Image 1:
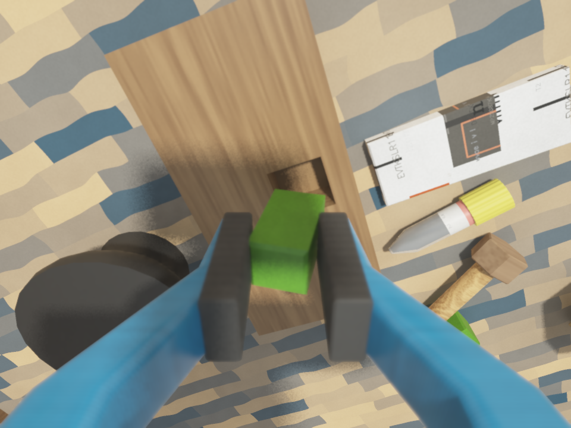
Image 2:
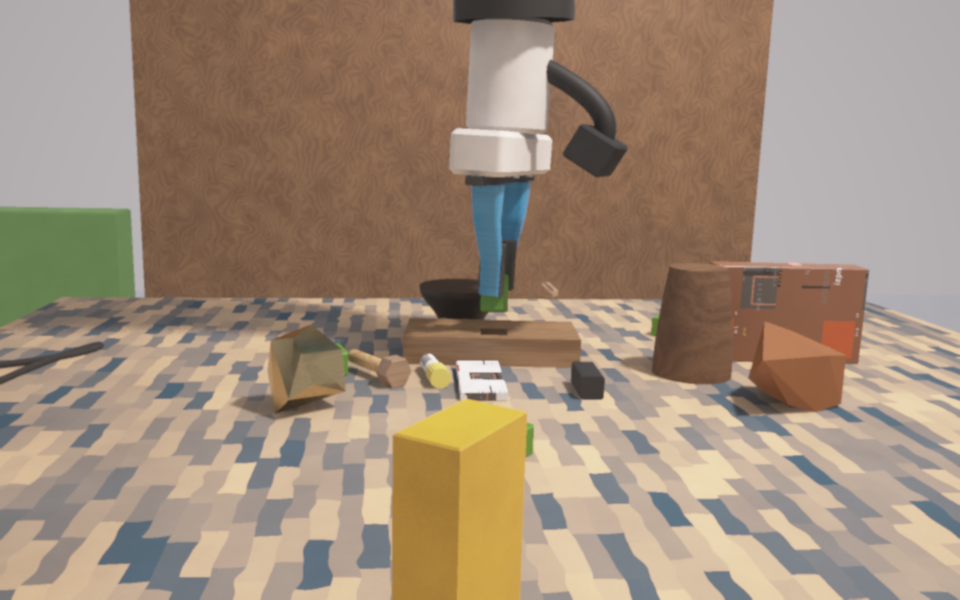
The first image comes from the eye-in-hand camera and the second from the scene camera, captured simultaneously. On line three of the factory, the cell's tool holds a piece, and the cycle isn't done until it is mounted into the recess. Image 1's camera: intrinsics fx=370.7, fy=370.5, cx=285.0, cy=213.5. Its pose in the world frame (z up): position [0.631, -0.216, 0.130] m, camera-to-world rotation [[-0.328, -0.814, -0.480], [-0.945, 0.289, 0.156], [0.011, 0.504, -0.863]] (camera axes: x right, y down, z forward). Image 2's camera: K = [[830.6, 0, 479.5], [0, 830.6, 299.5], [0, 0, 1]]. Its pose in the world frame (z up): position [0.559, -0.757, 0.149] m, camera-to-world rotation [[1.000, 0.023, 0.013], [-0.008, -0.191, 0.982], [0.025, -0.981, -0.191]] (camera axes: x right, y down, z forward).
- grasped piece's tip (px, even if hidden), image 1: [300, 211]
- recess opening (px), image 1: [302, 189]
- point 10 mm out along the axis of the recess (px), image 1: [303, 203]
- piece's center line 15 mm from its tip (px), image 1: [288, 242]
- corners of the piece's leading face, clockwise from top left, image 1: [279, 190], [322, 195], [320, 231], [279, 225]
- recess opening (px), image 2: [493, 332]
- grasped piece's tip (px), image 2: [494, 311]
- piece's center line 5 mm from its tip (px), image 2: [494, 304]
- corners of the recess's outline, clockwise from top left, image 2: [480, 328], [506, 329], [507, 335], [480, 334]
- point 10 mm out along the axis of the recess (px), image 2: [494, 317]
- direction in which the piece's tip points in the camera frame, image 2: [-0.02, 1.00, -0.09]
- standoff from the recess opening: 13.8 mm
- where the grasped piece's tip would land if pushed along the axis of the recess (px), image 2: [493, 331]
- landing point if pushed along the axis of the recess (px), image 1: [298, 190]
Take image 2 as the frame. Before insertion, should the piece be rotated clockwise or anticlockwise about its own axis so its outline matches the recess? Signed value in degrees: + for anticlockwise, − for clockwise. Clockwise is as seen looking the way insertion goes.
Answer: 19
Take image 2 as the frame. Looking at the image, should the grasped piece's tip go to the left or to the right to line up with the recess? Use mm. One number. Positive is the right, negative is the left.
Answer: 0.1
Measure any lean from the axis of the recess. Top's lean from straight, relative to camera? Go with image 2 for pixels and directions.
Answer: 16° away from the camera.
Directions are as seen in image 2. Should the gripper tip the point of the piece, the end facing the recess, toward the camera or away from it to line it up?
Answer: Away from it
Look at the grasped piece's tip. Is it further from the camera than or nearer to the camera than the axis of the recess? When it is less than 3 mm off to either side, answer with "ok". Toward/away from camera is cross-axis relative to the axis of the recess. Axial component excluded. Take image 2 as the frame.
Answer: ok
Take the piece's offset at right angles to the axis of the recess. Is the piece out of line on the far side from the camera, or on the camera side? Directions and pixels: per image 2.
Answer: On the far side from the camera, 1.3 mm.
